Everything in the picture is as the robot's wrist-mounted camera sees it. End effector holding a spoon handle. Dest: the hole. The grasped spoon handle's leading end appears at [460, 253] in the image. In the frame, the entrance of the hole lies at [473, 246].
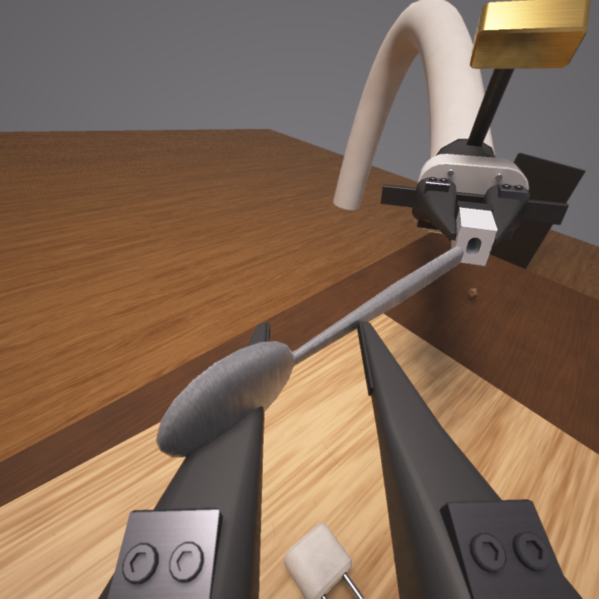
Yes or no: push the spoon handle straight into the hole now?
No. Swing the spoon handle's rear end 23° right and 10° away from the camera, pivoting on its leading end. Shift the spoon handle 6.9 mm right and 12.0 mm away from the camera. Then guide it straight in.
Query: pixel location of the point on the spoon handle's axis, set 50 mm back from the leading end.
[409, 285]
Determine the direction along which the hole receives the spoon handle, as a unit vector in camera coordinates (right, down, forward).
[0.33, -0.50, 0.80]
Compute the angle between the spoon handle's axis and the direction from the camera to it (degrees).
27°
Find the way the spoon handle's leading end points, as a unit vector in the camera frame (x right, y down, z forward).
[0.70, -0.35, 0.62]
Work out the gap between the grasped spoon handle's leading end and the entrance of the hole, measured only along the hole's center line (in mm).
35.5 mm
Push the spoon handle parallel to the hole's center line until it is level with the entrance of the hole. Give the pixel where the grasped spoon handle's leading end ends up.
[458, 229]
